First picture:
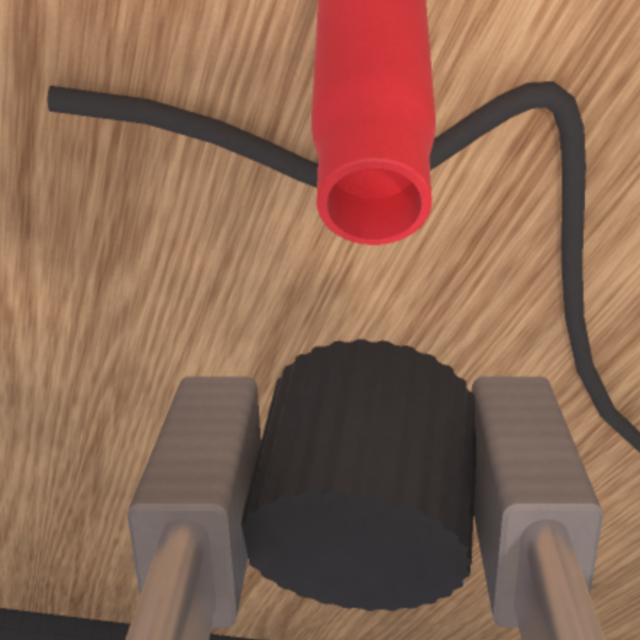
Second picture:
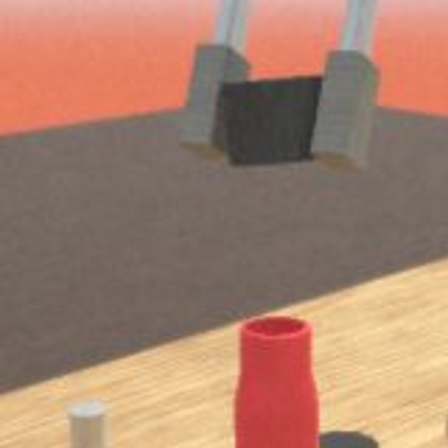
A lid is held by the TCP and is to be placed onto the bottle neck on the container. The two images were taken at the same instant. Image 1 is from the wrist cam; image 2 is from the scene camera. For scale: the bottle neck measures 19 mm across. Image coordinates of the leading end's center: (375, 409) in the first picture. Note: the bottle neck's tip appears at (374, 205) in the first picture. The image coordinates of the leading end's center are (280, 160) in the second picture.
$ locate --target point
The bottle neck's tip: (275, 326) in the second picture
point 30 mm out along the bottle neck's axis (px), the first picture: (375, 350)
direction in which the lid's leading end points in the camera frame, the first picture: [0.12, -0.75, 0.65]
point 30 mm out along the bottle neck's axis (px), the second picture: (274, 214)
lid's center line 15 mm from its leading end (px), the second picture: (275, 102)
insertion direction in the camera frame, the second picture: [-0.01, 0.98, 0.22]
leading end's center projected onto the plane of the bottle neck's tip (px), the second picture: (282, 321)
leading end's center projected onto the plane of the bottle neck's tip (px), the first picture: (372, 182)

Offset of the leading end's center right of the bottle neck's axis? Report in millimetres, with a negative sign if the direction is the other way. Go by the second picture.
1.8

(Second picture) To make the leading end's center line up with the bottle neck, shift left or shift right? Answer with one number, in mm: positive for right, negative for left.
-1.8

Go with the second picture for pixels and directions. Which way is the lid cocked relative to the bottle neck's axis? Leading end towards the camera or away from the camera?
towards

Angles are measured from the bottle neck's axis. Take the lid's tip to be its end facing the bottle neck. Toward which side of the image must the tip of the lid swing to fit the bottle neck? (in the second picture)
Left

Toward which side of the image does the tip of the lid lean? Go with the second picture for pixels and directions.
Right

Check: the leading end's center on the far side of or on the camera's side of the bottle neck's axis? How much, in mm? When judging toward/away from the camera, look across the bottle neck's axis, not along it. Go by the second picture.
4.5 mm to the far side

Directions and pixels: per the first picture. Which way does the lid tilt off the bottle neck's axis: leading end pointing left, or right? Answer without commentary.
right

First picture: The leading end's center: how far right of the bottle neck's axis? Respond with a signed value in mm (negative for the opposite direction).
-0.2
